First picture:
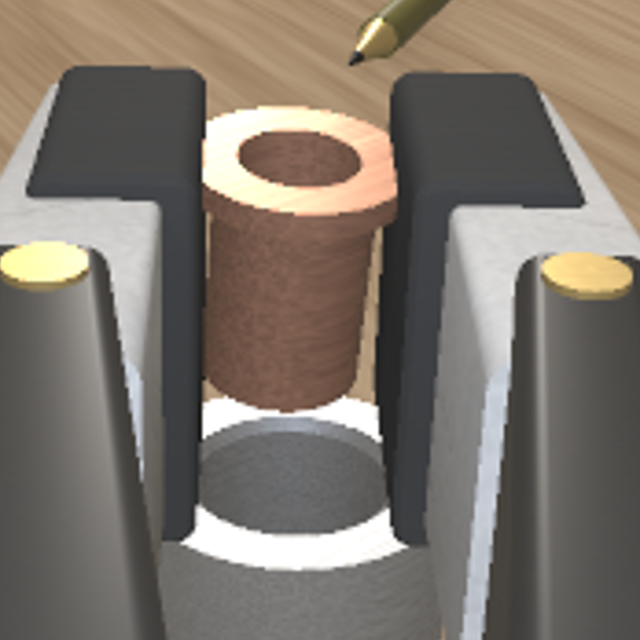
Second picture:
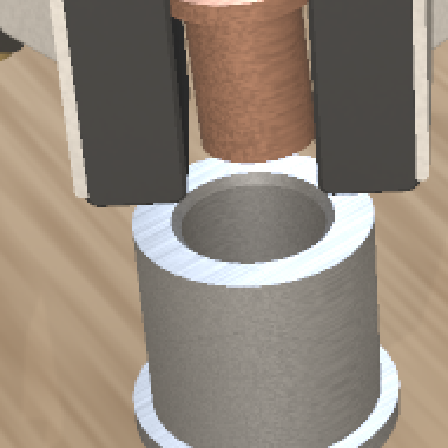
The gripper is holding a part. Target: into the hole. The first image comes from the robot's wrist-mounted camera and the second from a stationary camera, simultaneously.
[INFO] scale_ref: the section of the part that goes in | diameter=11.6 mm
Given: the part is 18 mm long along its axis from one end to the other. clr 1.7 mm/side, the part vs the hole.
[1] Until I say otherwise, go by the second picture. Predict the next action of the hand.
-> Swing the part's upper end 3° to the right and 5° nearer to the camera, pivoting on its lower end. Shift the part 1.2 mm to the left. Then push it straight in.
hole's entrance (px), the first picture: (291, 472)
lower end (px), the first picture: (279, 366)
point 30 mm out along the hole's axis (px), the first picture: (304, 106)
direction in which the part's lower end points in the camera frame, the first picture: [-0.07, 0.84, 0.54]
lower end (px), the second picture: (258, 136)
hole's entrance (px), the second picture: (253, 216)
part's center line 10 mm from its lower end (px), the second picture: (247, 44)
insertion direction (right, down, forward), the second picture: [0.02, 0.75, 0.66]
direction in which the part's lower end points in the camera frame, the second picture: [0.08, 0.80, 0.59]
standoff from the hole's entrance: 9.4 mm
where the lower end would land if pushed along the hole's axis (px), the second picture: (264, 215)
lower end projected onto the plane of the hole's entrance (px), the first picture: (276, 472)
